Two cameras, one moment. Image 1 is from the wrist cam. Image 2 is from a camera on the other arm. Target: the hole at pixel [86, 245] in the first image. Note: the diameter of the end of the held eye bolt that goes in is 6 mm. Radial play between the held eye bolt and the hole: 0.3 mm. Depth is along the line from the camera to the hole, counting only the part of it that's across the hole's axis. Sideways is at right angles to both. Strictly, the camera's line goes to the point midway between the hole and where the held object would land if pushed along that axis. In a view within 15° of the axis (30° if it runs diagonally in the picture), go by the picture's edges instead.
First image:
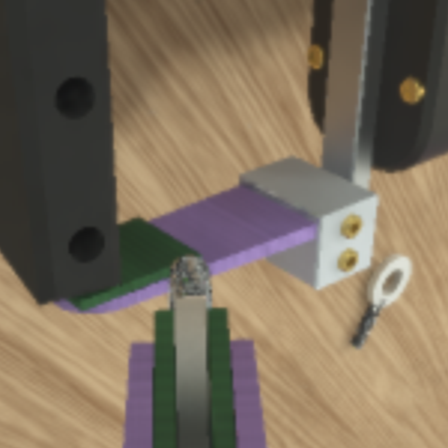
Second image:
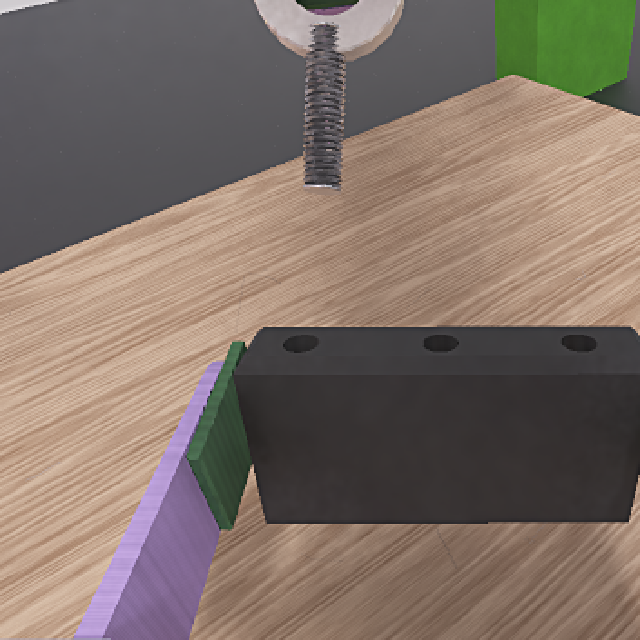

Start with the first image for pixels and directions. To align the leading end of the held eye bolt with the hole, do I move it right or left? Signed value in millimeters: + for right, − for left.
-8.5
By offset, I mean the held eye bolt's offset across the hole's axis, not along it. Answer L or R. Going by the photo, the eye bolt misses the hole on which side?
R
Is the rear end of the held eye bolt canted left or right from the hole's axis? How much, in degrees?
Left, 19°
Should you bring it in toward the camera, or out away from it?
Out away from it
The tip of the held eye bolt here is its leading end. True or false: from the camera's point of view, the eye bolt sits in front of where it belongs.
True
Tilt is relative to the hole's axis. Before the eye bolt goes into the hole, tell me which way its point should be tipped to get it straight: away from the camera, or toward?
Toward
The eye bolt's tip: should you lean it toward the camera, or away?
toward
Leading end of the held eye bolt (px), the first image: [189, 273]
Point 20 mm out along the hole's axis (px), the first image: [136, 300]
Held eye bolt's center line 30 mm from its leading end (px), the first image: [193, 389]
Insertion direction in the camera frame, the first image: [-0.45, -0.53, 0.73]
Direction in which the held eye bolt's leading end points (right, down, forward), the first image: [0.00, -0.55, 0.83]
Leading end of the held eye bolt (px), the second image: [322, 191]
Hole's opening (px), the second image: [301, 343]
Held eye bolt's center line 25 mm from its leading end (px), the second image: [327, 15]
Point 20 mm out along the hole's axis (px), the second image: [285, 236]
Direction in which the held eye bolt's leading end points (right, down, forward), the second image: [-0.05, 0.99, 0.09]
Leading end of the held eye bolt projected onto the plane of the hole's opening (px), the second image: [340, 356]
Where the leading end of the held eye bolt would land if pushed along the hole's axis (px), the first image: [110, 196]
